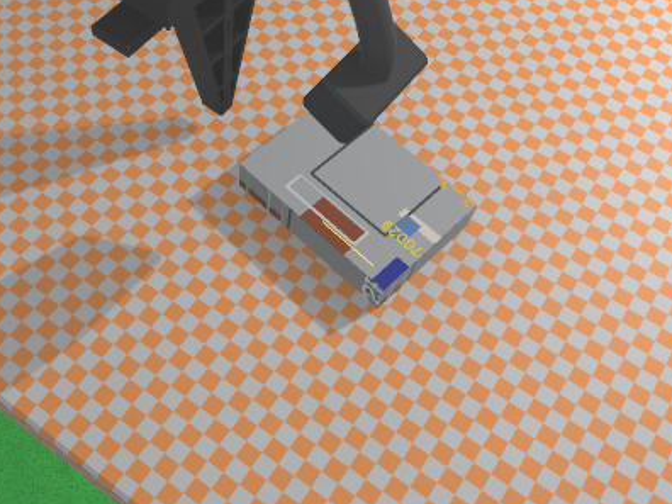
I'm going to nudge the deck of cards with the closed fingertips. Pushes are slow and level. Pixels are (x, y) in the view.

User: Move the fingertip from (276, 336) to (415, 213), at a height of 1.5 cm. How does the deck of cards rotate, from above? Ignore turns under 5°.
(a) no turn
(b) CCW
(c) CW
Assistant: b
